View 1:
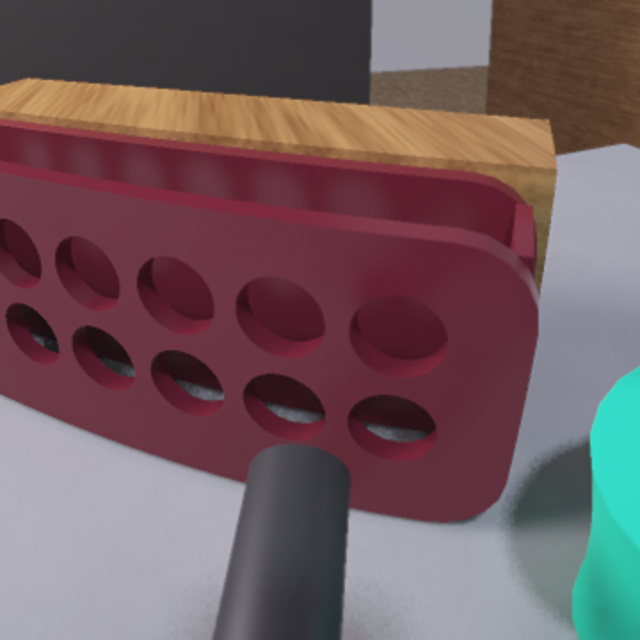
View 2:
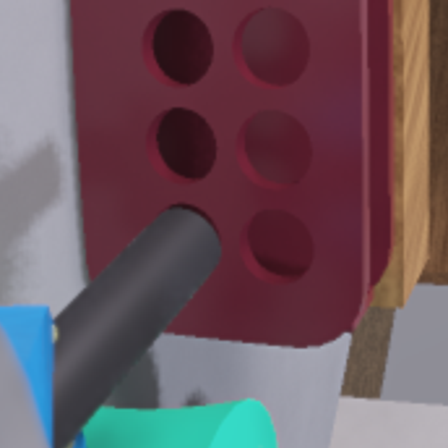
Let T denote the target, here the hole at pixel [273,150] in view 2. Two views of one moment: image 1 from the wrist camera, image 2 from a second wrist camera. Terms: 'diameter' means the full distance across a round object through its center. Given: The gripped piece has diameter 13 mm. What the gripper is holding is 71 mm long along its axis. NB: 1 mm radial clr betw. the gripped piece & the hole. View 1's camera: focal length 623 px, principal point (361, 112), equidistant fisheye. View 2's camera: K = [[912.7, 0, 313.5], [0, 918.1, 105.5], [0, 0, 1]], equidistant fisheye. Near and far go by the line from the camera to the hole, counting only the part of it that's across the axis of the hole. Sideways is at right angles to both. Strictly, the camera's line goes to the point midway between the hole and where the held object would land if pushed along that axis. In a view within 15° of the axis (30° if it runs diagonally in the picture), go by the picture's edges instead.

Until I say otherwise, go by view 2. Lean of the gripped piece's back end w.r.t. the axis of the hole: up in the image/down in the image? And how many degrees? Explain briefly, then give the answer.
Tip at (185, 243)
30 mm back along its center line: (94, 342)
If it were straight, that would be at (100, 303)
The difference has a component of 42.9 px down in the image
At about 6.58 px/mm, that's 42.9 / 6.58 = 6.5 mm
Its back end leans asin(6.5 / 30) = 13° that way, so its tip points up in the image
Answer: Down, 13°
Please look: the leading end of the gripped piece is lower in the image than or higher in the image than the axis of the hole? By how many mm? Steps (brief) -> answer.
Tip at (185, 243), hole at (273, 150)
Gap along the axis ≈ 24.0 mm
Pushed straight in, it lands at (235, 207)
Its miss has a component of 60.1 px down in the image
Scale that way ≈ 5.18 px/mm
Offset = 60.1 / 5.18 = 11.6 mm
Answer: Lower, 11.6 mm
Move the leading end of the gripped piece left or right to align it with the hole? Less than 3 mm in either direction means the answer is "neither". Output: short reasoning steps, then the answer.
Tip at (185, 243), hole at (273, 150)
Gap along the axis ≈ 24.0 mm
Pushed straight in, it lands at (235, 207)
Its miss has a component of 38.4 px left
Scale that way ≈ 5.0 px/mm
Offset = 38.4 / 5.0 = 7.7 mm
Answer: Right
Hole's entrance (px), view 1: (279, 318)
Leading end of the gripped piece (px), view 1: (300, 476)
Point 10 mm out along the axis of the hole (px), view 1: (254, 353)
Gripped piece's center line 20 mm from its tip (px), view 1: (281, 609)
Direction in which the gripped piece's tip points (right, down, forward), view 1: [0.03, -0.31, 0.95]
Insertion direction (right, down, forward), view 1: [0.24, -0.23, 0.94]
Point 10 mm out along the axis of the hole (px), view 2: (255, 161)
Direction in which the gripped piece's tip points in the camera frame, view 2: [0.33, -0.36, 0.88]
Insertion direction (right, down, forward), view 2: [0.27, -0.15, 0.95]
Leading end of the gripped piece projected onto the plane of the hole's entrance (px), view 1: (349, 371)
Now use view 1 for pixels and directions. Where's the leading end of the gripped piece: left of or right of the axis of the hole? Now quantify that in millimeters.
Right, 13.7 mm
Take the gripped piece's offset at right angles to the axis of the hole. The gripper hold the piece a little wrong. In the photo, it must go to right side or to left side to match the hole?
Left side
